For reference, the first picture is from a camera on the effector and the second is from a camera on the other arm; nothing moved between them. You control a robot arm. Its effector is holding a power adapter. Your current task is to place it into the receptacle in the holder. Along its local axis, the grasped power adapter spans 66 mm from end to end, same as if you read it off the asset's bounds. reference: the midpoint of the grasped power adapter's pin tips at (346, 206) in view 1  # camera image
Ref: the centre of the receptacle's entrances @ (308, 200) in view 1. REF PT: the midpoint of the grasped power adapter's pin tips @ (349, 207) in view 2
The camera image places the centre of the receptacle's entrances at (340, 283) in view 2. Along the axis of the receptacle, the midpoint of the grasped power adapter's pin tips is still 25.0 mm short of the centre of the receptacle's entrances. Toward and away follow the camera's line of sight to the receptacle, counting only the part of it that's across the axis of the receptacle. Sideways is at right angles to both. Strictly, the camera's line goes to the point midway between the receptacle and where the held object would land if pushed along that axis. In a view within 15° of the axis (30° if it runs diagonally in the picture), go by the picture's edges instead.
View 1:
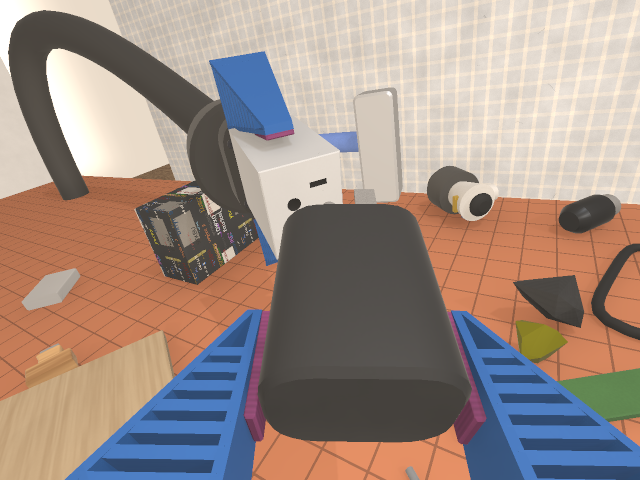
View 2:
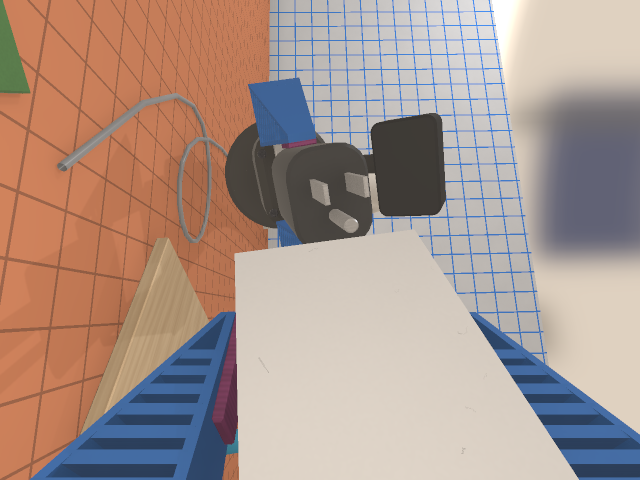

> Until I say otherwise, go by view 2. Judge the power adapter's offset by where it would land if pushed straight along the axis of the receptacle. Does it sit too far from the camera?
No.

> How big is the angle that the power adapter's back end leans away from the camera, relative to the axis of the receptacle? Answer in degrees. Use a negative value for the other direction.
23

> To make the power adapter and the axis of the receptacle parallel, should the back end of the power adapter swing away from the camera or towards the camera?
towards

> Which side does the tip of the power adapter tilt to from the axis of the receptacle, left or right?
right
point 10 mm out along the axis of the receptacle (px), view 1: (317, 212)
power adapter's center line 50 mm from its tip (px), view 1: (356, 339)
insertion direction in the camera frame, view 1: [-0.40, -0.53, 0.75]
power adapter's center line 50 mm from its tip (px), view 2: (312, 189)
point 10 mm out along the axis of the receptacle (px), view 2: (331, 256)
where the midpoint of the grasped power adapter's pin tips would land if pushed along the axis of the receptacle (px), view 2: (375, 264)
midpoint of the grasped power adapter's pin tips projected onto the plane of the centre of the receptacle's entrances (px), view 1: (317, 177)
